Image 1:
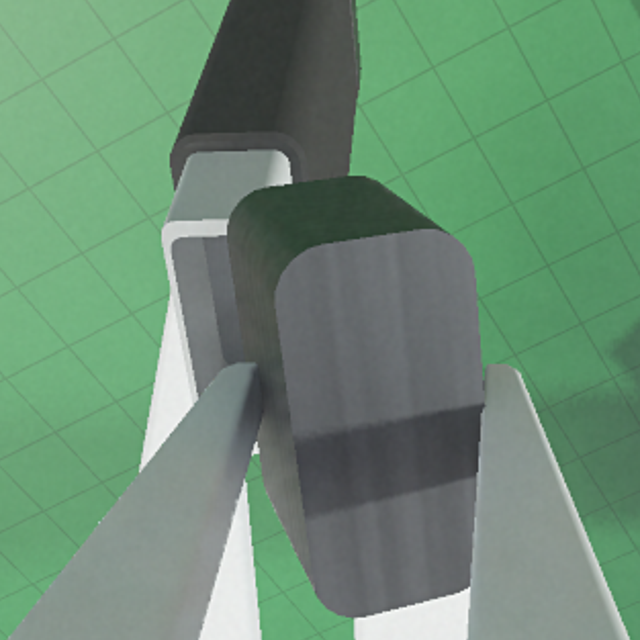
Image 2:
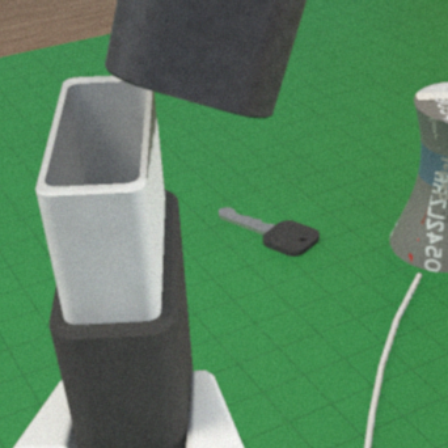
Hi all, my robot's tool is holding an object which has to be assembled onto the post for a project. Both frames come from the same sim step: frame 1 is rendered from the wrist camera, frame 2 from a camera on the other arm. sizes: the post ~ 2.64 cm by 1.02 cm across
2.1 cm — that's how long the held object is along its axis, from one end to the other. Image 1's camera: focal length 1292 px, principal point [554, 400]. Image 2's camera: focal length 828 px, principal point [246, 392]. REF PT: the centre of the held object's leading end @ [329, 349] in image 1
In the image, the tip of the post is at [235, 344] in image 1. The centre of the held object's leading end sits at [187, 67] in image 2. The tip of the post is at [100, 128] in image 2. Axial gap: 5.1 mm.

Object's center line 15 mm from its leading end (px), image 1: [373, 406]
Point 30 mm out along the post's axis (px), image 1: [189, 552]
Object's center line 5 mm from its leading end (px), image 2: [199, 15]
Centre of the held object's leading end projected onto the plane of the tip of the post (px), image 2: [190, 115]
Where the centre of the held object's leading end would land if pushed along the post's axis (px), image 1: [332, 321]

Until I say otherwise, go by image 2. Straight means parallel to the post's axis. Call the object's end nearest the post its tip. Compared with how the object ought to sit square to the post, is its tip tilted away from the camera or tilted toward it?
Toward it

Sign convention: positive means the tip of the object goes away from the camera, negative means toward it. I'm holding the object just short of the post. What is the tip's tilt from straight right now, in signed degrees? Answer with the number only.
-10.8

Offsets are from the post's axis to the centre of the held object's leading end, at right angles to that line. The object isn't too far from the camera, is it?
Yes, it is.

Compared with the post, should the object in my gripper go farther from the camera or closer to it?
It should go closer to the camera.

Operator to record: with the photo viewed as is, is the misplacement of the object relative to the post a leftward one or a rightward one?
Rightward

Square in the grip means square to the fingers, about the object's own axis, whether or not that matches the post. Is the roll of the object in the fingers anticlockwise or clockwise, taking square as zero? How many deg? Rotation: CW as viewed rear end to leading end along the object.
3.2° anticlockwise
